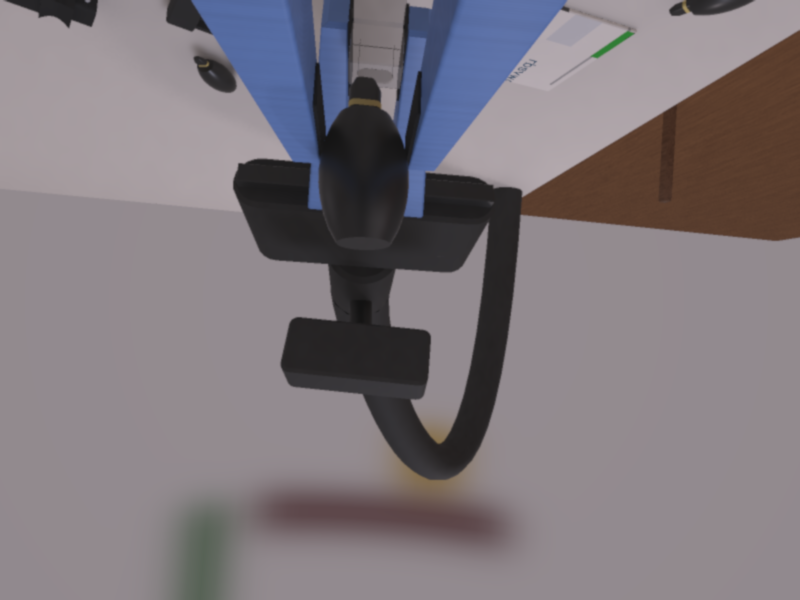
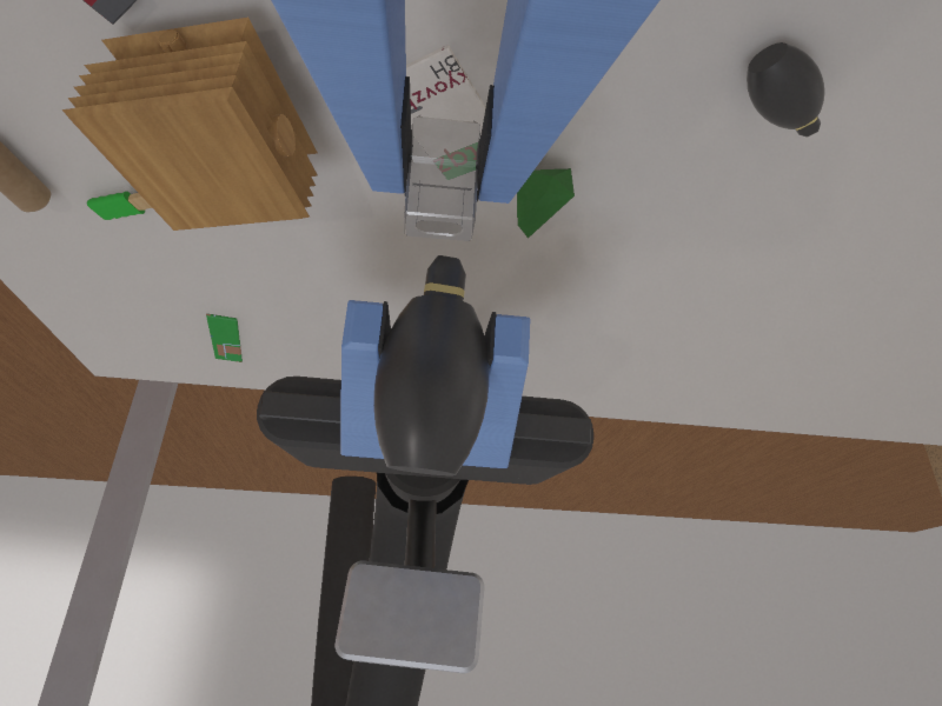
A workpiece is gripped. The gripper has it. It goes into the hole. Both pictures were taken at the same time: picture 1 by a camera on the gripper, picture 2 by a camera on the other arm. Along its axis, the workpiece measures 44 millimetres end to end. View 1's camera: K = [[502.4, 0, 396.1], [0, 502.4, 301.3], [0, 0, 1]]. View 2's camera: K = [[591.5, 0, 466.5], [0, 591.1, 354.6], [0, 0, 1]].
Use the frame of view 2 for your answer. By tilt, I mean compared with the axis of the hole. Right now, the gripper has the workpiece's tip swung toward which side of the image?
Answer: Right

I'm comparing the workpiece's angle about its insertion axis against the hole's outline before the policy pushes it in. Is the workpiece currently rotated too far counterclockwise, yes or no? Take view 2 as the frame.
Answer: No.

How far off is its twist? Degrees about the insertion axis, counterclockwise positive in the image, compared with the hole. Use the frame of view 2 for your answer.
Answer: -4.8

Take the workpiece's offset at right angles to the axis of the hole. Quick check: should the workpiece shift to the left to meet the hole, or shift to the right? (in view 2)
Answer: It should shift to the left.

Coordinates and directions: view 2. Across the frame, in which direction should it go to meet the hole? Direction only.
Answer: left

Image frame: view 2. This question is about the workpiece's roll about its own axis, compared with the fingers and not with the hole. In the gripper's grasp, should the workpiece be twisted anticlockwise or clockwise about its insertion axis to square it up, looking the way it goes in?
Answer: Anticlockwise

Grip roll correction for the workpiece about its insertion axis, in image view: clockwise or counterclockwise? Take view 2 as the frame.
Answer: counterclockwise

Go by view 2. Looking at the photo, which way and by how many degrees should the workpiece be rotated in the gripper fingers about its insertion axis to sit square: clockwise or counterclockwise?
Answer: counterclockwise, 4.8°

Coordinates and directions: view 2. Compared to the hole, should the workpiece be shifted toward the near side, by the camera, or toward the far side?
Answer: Toward the near side, 4.4 mm.
